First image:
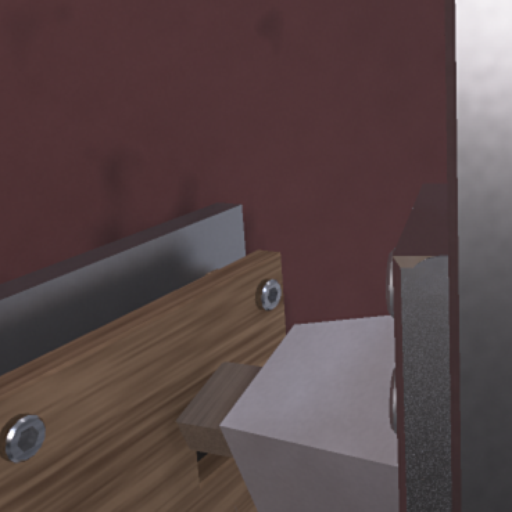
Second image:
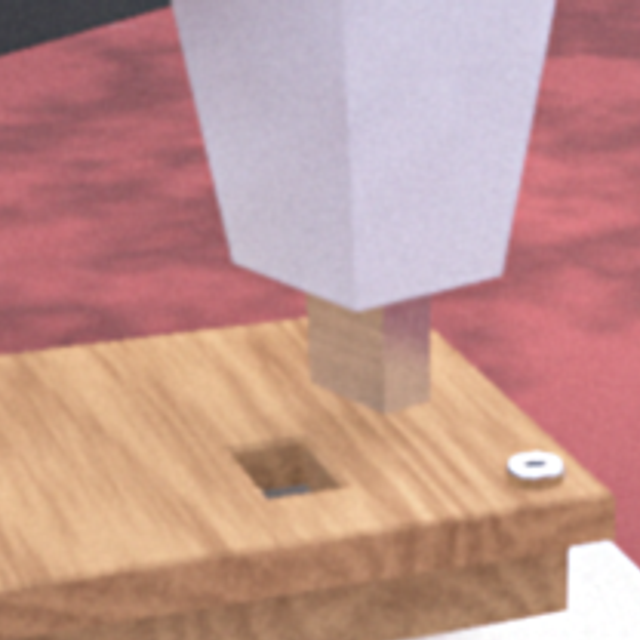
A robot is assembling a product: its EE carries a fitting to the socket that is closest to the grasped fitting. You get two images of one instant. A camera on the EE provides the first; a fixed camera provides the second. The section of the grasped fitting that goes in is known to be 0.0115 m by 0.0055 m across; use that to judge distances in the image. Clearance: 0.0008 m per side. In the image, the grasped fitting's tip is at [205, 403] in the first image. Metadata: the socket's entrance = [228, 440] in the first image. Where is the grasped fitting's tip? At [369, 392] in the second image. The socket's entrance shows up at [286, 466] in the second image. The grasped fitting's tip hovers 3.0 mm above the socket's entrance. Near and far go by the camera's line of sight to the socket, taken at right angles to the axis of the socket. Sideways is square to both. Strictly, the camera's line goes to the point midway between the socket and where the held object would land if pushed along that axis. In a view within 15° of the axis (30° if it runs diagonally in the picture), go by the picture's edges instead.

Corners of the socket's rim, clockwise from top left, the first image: [198, 440], [252, 399], [255, 439], [202, 484]
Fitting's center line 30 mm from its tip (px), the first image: [391, 434]
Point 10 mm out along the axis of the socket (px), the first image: [283, 451]
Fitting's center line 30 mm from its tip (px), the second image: [362, 75]
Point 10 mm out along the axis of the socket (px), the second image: [280, 362]
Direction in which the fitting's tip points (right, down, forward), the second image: [-0.03, 0.89, 0.45]
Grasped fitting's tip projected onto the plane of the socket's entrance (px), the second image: [371, 422]
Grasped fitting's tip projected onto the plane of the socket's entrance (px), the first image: [188, 400]
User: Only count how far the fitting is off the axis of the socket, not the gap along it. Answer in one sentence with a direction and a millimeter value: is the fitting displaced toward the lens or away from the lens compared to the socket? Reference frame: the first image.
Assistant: It is displaced 12.5 mm toward the lens.
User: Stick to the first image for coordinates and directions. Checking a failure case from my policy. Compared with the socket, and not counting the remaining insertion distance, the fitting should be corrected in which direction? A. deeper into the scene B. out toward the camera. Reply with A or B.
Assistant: A
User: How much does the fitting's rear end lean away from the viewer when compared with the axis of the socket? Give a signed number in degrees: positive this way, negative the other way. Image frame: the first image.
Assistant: -1
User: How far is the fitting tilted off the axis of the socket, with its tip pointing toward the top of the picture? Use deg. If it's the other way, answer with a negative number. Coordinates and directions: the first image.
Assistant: -1
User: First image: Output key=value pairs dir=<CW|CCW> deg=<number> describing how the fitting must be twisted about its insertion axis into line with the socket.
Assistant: dir=CW deg=20
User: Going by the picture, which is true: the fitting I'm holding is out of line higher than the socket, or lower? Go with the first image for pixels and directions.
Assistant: higher
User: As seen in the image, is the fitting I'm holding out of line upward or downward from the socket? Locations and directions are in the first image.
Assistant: upward
